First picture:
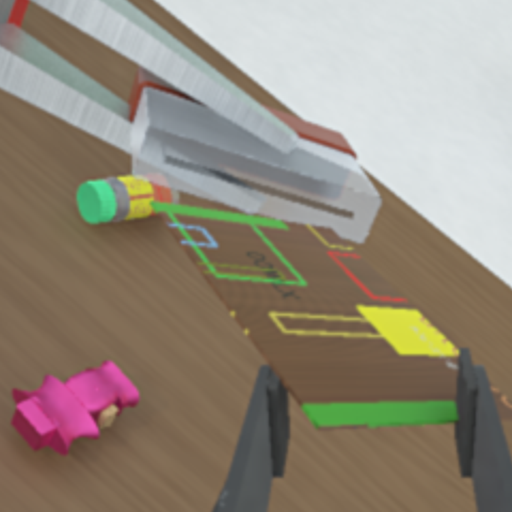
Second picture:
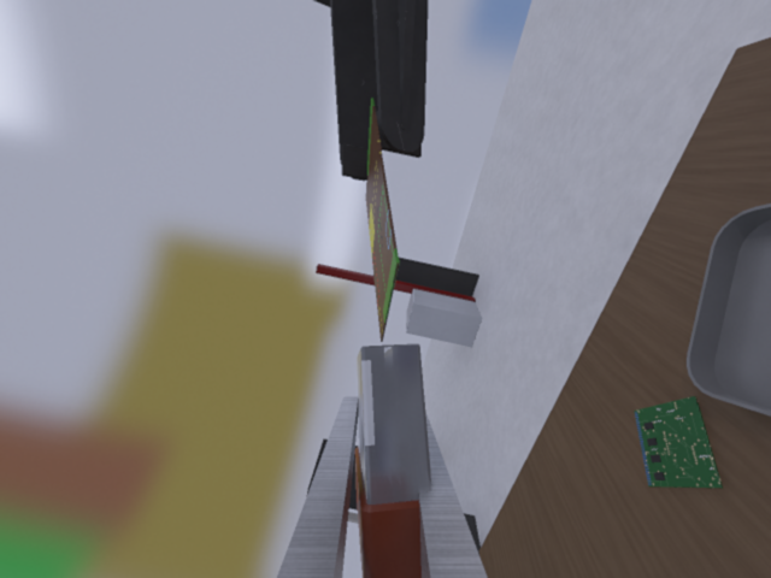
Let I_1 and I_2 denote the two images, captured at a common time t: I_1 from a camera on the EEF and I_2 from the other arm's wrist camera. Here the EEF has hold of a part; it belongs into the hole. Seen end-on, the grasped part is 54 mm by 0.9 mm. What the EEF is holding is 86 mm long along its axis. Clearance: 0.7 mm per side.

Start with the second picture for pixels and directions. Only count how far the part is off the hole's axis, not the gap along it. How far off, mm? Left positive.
-4.2 mm
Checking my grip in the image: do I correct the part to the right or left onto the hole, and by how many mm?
Left, 4.2 mm
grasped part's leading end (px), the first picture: (247, 216)
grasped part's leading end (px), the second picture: (388, 310)
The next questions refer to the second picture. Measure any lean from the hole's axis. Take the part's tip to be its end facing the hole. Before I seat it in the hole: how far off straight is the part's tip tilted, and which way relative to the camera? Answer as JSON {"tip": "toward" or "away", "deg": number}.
{"tip": "toward", "deg": 17.3}
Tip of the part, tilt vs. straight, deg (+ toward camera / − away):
17.3°
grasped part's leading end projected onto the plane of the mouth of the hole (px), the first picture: (240, 194)
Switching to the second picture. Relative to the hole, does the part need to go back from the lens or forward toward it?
Back from the lens, 5.2 mm.
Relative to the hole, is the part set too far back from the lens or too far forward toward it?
Too far forward toward the lens, 5.2 mm.
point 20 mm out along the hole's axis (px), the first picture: (275, 218)
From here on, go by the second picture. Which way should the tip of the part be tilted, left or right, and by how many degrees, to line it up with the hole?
Left, 2.7 degrees
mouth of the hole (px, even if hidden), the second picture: (379, 354)
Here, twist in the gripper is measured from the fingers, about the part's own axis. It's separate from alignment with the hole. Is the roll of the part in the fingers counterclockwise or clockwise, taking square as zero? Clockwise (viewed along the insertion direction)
clockwise
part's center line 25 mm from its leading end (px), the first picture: (290, 264)
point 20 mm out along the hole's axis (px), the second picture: (375, 299)
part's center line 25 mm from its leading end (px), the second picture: (381, 254)
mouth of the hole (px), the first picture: (263, 189)
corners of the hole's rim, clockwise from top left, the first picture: (166, 155), (354, 212), (351, 219), (164, 163)
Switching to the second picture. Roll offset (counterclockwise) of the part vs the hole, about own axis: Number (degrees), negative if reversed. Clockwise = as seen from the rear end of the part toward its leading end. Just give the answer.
0.6
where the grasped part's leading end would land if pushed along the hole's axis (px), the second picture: (391, 352)
